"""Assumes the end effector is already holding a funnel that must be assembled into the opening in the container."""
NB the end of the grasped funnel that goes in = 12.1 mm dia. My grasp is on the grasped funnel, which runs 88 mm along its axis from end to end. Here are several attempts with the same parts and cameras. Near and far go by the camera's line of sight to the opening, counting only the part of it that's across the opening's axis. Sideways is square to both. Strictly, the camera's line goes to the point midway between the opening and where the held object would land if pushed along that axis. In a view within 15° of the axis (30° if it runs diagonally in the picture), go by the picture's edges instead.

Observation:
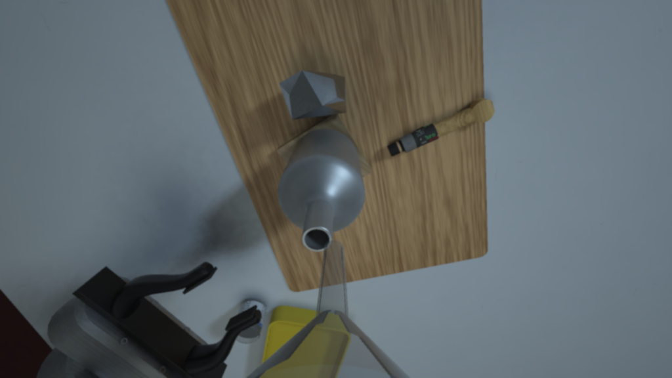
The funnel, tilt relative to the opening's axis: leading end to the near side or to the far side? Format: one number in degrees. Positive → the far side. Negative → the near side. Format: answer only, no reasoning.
0.1

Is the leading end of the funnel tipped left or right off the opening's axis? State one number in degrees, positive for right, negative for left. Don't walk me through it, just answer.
0.5

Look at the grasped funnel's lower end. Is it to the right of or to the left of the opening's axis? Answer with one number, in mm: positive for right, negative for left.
9.0
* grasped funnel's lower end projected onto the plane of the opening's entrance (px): (334,236)
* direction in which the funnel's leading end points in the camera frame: [0.01, -0.43, 0.90]
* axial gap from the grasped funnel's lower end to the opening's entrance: 10.4 mm

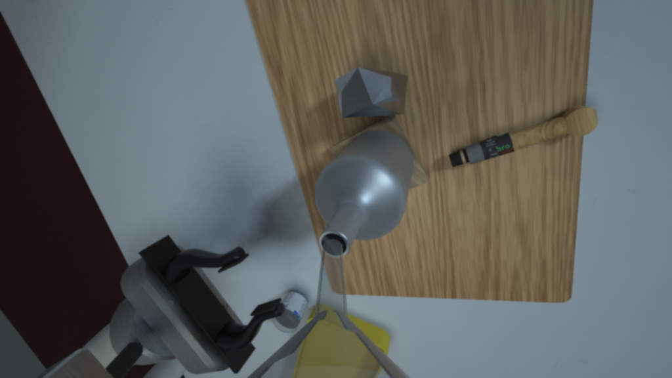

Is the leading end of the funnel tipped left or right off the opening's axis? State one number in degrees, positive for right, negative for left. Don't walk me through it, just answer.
-16.3
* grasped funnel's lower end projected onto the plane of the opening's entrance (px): (333,245)
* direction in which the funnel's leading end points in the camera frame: [0.00, -0.44, 0.90]
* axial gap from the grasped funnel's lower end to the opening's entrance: 1.6 mm

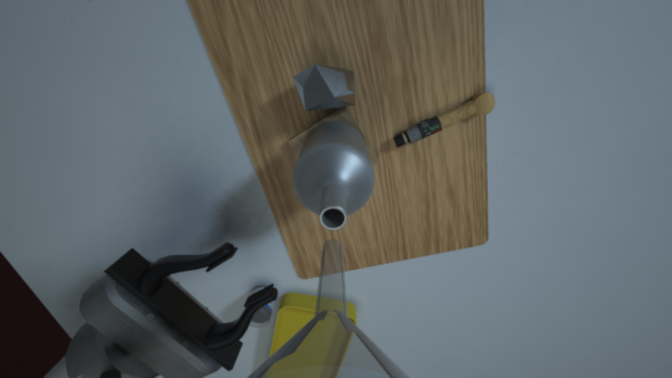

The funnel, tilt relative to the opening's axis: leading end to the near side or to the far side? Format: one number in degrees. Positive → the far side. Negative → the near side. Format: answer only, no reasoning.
0.0

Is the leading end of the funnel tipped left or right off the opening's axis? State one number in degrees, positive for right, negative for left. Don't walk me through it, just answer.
0.0

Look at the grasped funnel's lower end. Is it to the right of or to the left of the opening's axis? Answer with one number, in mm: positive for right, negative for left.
0.0
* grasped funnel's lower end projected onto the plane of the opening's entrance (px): (333,218)
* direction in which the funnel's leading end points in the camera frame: [0.00, -0.44, 0.90]
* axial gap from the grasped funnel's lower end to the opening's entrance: 27.6 mm

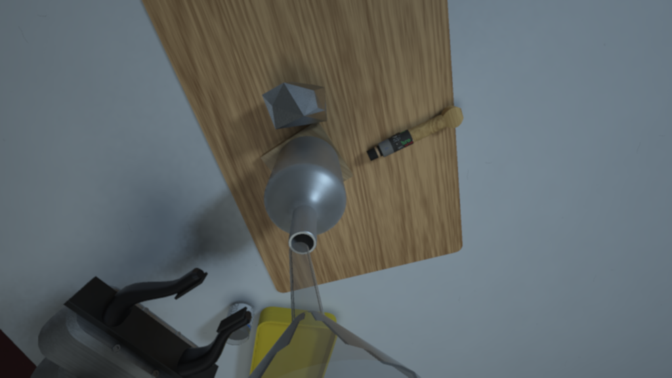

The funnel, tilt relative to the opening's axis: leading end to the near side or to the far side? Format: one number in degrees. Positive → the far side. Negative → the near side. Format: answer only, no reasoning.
1.4

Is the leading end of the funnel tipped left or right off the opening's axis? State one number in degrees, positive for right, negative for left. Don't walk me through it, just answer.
-7.8

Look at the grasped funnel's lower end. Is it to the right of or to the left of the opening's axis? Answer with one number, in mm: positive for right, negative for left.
-1.6
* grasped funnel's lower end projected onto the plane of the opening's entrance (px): (301,226)
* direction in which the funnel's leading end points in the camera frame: [-0.20, -0.42, 0.89]
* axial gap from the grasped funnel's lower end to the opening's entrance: 21.8 mm

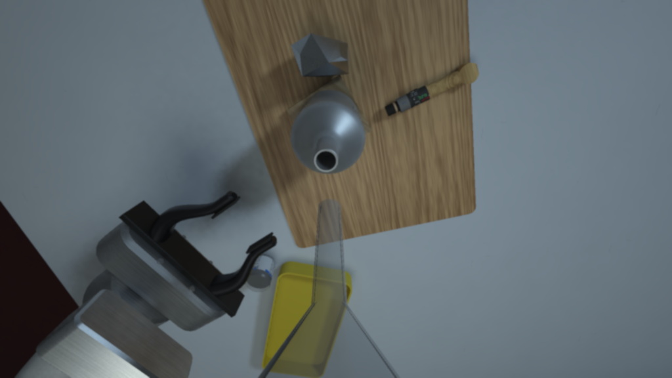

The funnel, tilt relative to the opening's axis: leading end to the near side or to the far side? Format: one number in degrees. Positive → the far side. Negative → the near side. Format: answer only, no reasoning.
-21.5

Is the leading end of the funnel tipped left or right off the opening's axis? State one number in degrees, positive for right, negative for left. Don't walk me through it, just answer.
-2.4

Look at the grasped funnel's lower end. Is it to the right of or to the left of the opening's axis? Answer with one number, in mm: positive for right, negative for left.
3.6
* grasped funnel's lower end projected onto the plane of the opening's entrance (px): (331,157)
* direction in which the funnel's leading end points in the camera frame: [-0.01, -0.74, 0.67]
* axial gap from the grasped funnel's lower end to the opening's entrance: 66.3 mm

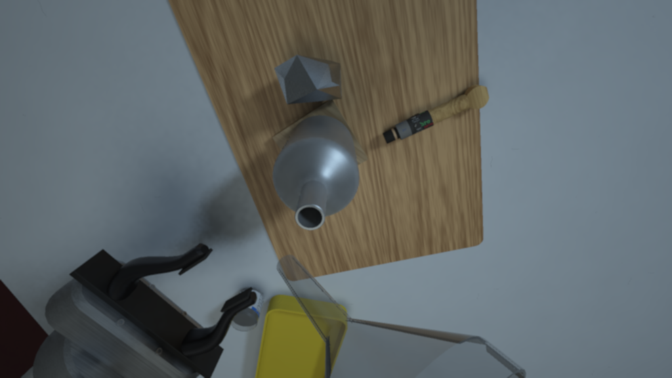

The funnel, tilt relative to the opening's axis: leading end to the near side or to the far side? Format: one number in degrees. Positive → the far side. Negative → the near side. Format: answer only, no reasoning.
8.8

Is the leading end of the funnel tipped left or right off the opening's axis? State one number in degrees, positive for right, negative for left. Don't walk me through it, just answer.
-33.0

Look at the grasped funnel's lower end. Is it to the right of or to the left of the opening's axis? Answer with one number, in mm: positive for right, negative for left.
-6.8
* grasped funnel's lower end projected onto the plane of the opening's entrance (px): (294,228)
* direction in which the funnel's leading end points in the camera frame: [-0.56, -0.36, 0.75]
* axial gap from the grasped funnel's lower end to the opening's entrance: 29.1 mm

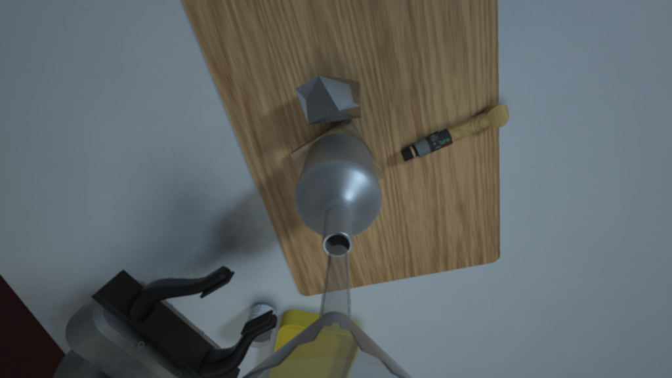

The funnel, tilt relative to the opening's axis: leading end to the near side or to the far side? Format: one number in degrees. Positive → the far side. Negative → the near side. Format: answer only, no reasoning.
1.9

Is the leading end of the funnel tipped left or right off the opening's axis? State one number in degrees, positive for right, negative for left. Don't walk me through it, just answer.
1.4

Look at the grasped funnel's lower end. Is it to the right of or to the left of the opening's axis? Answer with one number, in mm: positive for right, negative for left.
0.6
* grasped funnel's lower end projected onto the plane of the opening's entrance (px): (338,242)
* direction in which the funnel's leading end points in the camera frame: [0.04, -0.39, 0.92]
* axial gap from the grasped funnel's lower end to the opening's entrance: 9.2 mm

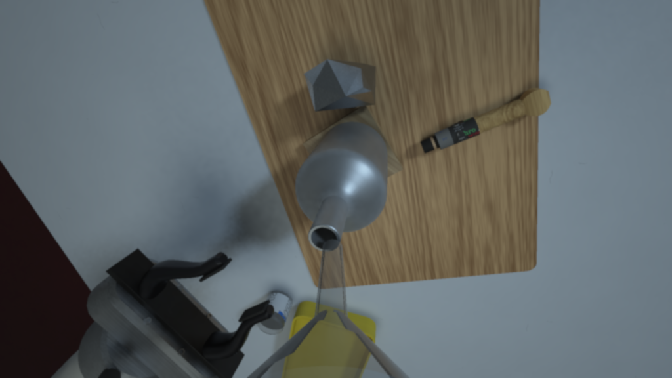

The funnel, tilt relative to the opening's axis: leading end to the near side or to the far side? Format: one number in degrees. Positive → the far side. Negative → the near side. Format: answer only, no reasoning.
2.9

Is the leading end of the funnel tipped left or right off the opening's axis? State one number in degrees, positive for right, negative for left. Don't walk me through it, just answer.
-8.9

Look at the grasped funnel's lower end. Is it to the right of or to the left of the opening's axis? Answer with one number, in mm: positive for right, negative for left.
5.3
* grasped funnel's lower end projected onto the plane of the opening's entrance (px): (333,245)
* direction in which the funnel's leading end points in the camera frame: [0.00, -0.44, 0.90]
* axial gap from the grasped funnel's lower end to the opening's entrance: 1.3 mm
